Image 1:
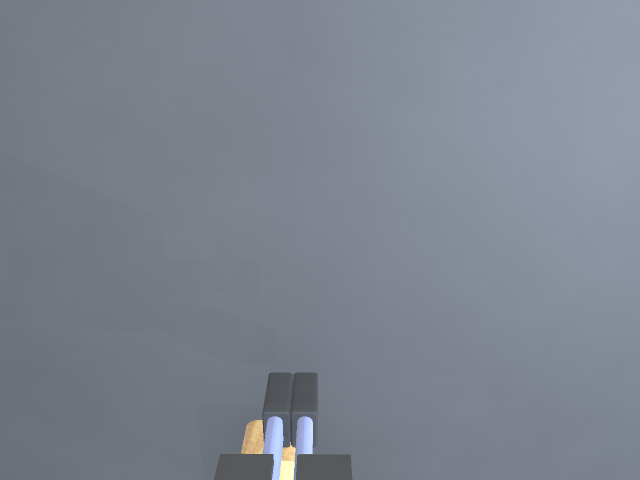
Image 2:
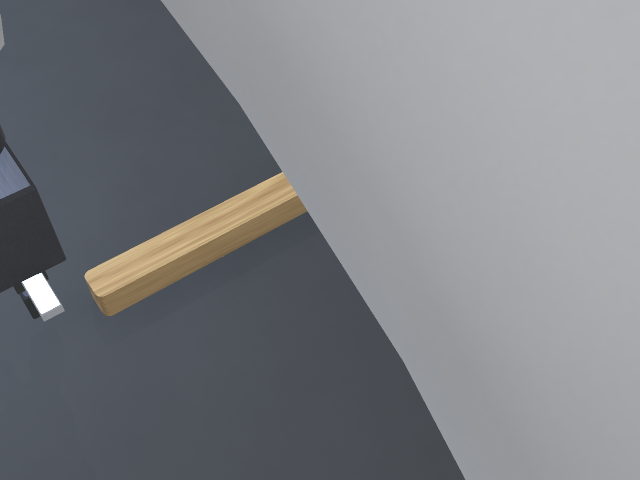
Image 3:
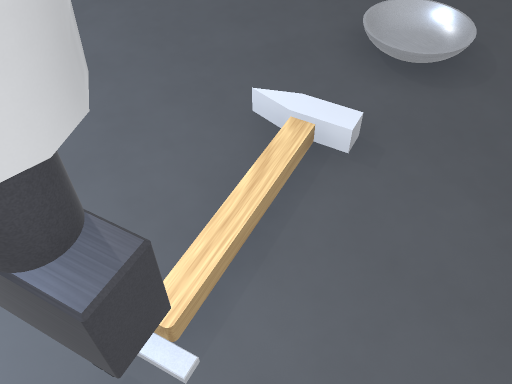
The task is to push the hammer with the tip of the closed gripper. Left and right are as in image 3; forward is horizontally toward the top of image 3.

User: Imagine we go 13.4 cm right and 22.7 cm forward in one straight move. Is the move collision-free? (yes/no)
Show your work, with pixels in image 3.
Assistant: Path of the gripper's tip: (111, 359) to (307, 117)
Height above the table: 1.6 cm to 1.6 cm
After 2.4 cm, a finger hits the hammer at (145, 315).
Answer: no
